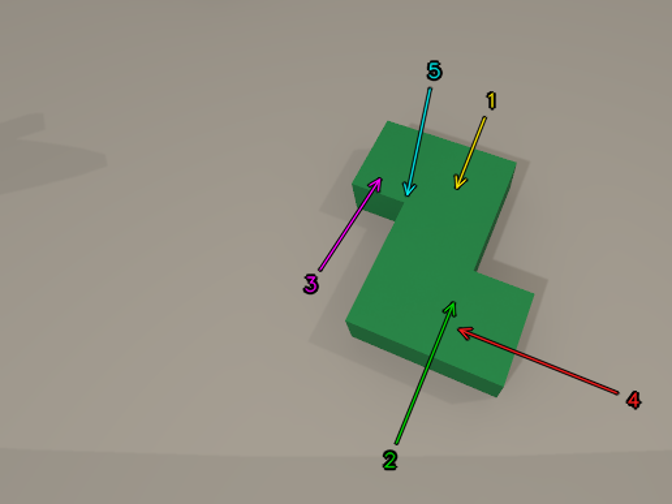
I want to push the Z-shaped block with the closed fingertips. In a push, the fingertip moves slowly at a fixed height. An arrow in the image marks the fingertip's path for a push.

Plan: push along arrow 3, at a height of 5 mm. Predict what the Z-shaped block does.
It slides, and turns clockwise by about 20° (seen from above).
